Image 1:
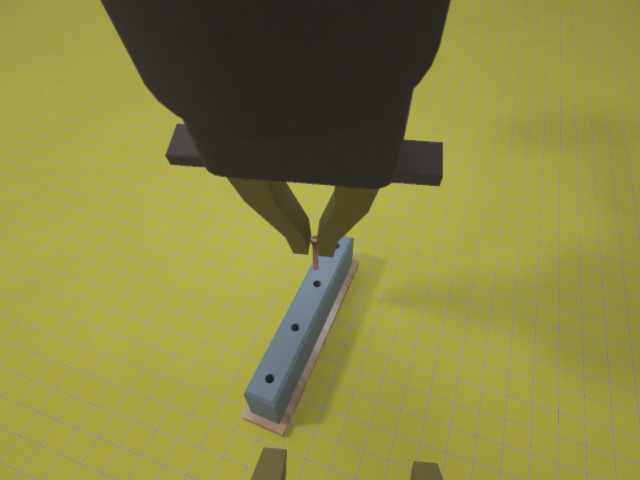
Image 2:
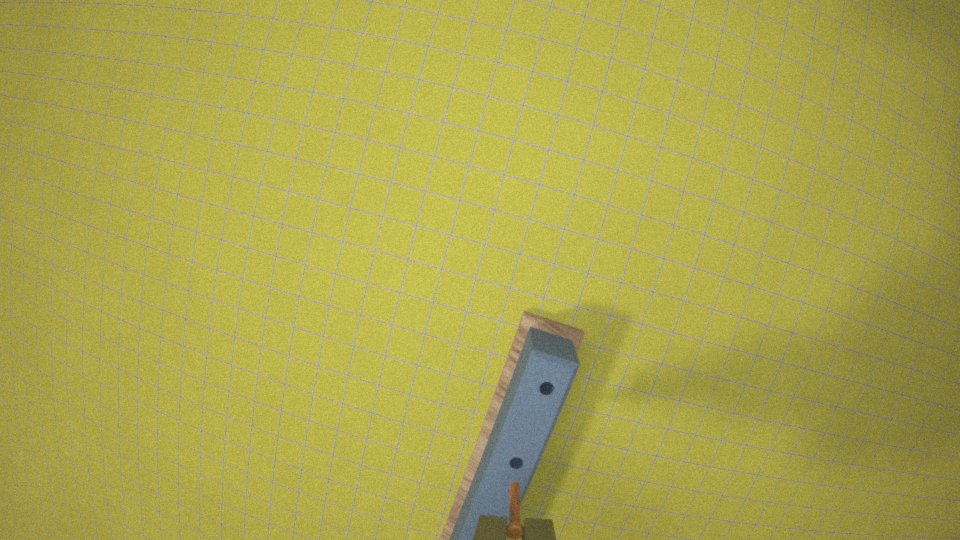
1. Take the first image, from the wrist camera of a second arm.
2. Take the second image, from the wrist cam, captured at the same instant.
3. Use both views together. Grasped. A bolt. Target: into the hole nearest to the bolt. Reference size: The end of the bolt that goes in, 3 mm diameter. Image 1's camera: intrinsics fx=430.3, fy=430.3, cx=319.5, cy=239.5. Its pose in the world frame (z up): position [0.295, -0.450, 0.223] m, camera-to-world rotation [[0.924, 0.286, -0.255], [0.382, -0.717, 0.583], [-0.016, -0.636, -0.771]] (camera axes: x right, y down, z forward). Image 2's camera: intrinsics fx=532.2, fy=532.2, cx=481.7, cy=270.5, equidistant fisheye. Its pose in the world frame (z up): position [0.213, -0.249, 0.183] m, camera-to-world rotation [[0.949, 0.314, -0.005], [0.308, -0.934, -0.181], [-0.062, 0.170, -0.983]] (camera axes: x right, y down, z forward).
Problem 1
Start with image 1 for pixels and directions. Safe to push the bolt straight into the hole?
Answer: Yes. It's lined up and straight, so slide it straight in.
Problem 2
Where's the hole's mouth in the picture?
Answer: (317, 283)
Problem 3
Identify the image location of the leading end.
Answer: (315, 268)
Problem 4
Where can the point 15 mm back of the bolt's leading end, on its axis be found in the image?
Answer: (315, 250)
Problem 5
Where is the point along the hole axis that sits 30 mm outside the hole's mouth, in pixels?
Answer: (315, 248)
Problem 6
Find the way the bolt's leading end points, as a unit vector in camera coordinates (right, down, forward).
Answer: [0.01, 0.63, 0.78]
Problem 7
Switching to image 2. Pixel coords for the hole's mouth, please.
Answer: (516, 463)
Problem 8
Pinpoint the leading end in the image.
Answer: (515, 485)
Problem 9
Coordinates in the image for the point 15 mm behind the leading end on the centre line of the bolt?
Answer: (514, 514)
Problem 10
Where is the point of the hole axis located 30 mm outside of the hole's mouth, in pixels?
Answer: (515, 517)
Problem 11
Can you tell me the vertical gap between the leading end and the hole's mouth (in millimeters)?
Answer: 13.9
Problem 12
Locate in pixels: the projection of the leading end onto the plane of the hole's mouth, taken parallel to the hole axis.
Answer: (515, 462)
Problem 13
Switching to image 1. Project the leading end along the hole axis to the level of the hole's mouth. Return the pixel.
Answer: (316, 283)
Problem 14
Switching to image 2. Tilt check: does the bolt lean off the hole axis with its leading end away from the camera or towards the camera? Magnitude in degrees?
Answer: 0°
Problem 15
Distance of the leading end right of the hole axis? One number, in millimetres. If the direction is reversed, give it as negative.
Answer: -0.3
